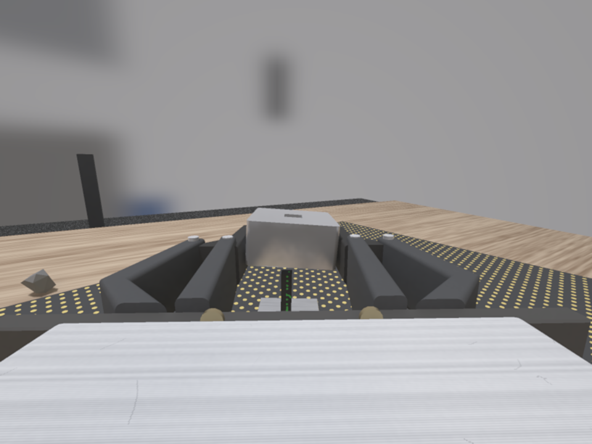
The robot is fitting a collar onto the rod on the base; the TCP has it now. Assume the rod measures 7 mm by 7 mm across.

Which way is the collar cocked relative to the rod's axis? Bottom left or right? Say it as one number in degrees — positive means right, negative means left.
-3
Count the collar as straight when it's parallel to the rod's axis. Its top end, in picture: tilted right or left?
right
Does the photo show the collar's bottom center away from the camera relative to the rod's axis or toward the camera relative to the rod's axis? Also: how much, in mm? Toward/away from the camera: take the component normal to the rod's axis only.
17.4 mm toward
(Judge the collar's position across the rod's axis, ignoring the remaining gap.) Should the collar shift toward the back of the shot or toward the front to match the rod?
Toward the back
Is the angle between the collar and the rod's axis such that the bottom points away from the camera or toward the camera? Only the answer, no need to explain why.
toward
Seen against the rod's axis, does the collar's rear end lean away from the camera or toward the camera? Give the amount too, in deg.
3° away
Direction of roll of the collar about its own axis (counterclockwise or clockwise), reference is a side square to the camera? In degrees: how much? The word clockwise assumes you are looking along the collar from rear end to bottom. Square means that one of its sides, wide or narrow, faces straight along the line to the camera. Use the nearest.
1° counterclockwise
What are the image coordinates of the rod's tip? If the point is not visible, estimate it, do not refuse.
(286, 272)
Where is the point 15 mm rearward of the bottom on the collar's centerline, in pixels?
(292, 227)
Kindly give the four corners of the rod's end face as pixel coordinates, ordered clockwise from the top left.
(281, 269), (292, 269), (292, 274), (281, 274)
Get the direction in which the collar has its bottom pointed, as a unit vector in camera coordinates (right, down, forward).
[-0.07, 0.98, 0.19]
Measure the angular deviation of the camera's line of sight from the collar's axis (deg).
72
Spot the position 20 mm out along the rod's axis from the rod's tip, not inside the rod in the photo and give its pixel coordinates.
(287, 242)
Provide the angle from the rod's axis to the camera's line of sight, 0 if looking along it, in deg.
65
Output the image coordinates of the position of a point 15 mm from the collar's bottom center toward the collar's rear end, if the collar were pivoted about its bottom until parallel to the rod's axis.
(291, 228)
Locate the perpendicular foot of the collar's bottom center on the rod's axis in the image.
(287, 243)
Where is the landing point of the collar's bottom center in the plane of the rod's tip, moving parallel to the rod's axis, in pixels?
(290, 285)
